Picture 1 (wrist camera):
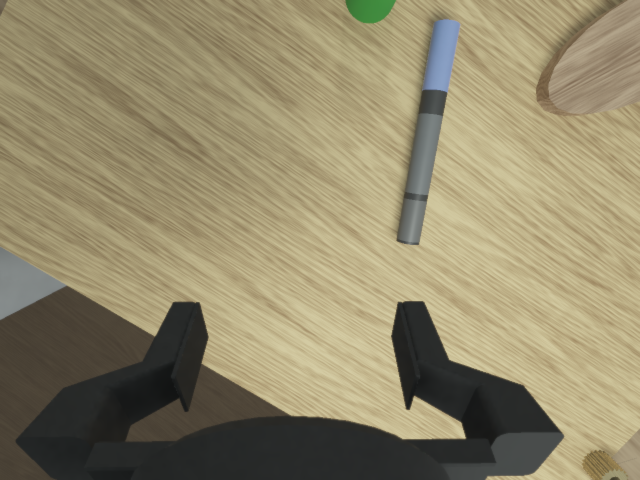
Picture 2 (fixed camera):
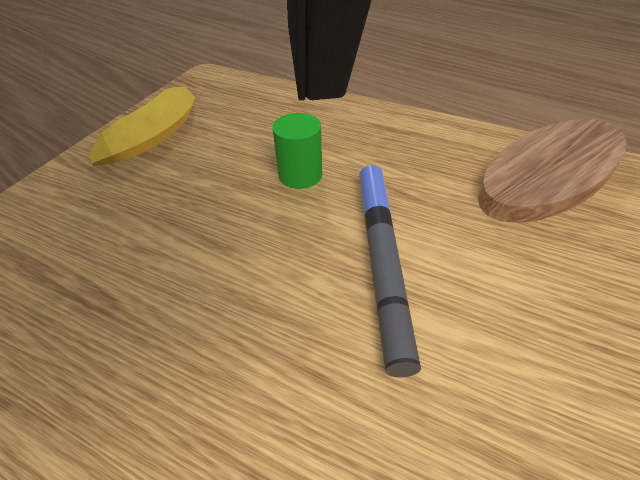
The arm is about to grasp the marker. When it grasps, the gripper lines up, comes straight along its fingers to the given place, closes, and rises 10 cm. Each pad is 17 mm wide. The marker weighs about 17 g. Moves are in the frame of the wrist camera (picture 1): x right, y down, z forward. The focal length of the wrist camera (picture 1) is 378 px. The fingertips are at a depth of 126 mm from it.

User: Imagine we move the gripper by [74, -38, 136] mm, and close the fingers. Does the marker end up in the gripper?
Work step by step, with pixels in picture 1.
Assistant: Open fingertips: [371, 223] and [461, 223]
Their height above the table: 8 mm
Way in: clear.
The fingers overlap it by 13 mm from their tips.
Width at the pads: 16 mm
Once gripped, the pads press on it about 5° from head-on.
Weight: about 17 g
Center of mass: [426, 139]
The pads can hold that.
Answer: Yes.

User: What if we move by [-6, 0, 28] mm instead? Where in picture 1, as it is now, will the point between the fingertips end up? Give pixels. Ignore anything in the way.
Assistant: [290, 304]

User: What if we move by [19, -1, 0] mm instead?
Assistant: [357, 315]

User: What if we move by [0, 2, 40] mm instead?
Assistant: [304, 305]

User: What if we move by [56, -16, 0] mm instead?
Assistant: [468, 272]

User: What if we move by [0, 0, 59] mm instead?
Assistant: [306, 294]

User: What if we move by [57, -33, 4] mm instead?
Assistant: [465, 221]

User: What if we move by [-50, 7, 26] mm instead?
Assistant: [177, 324]
